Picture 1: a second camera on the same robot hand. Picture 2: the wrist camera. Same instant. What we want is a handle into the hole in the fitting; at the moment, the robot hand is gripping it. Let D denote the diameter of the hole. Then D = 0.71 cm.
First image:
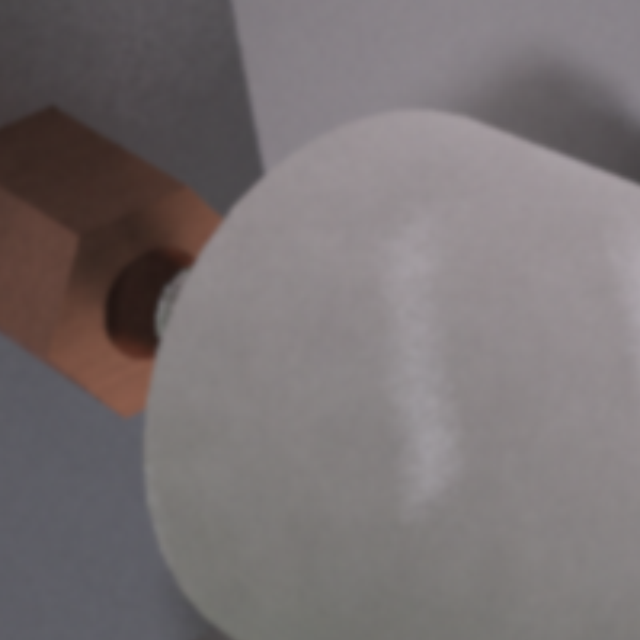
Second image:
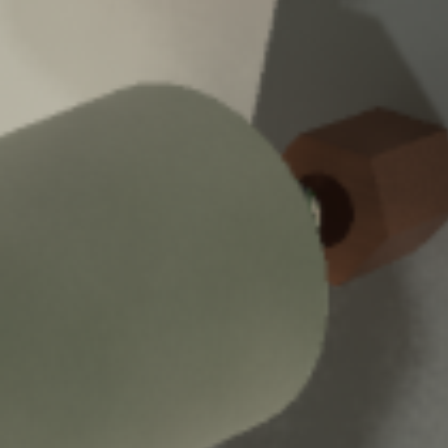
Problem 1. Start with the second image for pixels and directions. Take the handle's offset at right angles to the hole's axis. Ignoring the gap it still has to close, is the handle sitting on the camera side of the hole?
No

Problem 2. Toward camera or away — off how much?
0.8 mm away from the camera.

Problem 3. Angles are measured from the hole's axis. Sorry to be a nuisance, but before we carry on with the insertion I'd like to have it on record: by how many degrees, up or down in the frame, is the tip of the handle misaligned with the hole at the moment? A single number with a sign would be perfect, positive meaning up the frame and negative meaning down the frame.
+2°

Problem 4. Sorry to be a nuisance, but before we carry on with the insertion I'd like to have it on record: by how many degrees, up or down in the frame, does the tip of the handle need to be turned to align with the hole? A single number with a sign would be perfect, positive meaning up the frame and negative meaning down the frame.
-2°

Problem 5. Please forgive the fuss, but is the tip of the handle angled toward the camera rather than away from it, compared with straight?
Yes

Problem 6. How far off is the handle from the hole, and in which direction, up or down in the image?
0.8 mm up

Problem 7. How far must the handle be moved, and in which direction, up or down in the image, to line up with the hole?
0.8 mm down

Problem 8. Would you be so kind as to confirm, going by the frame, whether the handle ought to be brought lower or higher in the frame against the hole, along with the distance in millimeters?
Lower, 0.8 mm
